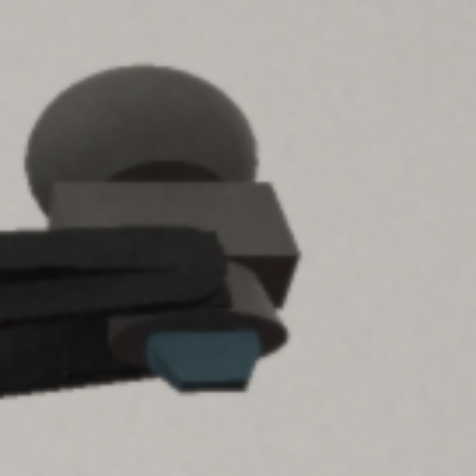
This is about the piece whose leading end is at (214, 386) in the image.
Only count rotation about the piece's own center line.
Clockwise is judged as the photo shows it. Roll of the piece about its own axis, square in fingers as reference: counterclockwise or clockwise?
Clockwise

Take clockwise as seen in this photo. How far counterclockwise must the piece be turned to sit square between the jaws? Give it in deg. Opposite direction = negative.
8

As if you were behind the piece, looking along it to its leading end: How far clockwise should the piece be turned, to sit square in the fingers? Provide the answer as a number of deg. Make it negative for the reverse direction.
8
